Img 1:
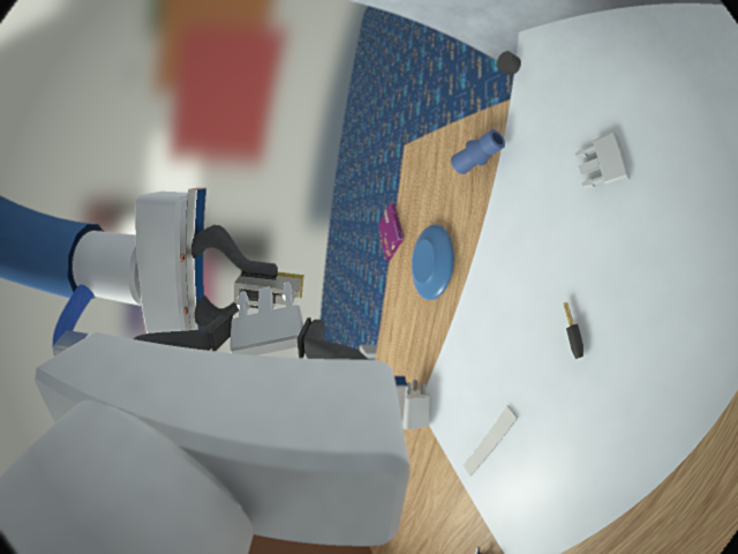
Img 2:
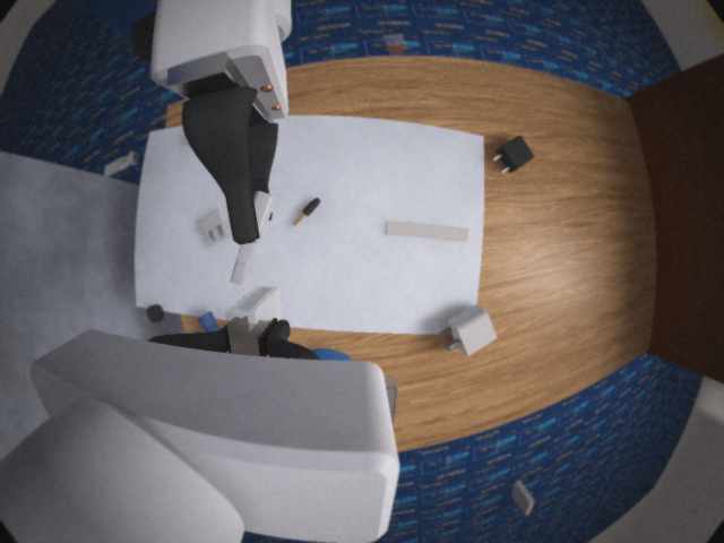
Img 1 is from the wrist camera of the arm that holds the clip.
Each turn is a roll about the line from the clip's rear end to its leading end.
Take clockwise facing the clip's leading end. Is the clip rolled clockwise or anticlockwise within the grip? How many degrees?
2.8° clockwise
